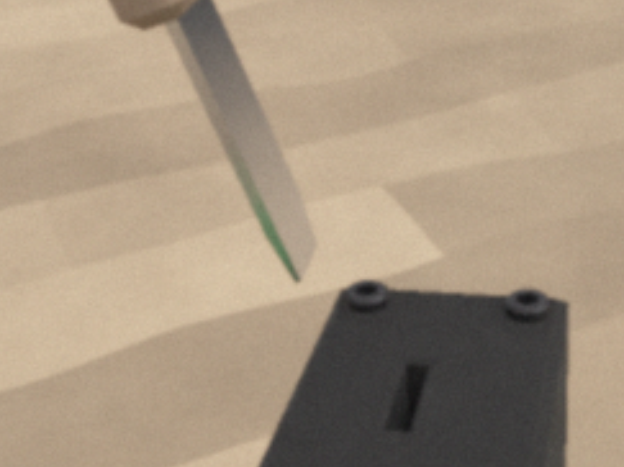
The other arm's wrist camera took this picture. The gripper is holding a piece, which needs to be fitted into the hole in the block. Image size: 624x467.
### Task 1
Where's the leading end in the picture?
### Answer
[306, 263]
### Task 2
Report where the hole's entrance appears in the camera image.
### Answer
[407, 393]
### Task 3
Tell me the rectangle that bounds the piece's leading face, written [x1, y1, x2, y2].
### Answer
[295, 244, 317, 283]
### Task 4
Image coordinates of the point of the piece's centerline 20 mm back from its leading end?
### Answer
[246, 133]
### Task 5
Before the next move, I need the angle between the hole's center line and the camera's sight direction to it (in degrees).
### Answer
53
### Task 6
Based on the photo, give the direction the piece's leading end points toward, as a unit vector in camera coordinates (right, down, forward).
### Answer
[0.33, 0.83, 0.45]
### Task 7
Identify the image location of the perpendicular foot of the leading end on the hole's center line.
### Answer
[403, 334]
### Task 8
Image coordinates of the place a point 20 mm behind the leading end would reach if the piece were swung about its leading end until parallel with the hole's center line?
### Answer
[290, 128]
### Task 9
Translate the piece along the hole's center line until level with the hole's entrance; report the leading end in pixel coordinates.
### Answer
[313, 319]
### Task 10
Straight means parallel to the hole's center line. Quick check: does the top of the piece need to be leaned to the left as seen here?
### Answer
No.
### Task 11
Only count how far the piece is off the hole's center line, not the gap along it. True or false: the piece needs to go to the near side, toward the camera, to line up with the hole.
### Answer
True
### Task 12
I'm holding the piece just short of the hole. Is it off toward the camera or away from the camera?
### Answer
It's off away from the camera.
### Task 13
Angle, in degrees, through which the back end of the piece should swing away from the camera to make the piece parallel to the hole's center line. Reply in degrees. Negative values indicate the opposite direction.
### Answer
-5
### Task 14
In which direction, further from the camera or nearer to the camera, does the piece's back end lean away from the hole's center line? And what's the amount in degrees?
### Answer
5° further
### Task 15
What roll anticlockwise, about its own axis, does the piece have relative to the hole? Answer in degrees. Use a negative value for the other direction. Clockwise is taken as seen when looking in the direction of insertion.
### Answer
+4
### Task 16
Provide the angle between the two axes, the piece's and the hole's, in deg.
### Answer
18
